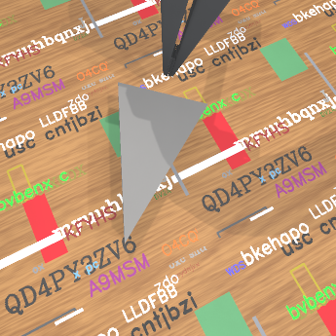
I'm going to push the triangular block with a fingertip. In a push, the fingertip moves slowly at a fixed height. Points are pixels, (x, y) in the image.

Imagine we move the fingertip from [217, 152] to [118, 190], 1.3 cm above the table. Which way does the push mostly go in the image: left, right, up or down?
left

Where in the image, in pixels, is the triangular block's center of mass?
[148, 147]

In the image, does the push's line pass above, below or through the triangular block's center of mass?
Below it

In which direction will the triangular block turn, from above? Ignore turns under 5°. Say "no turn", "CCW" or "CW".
CW
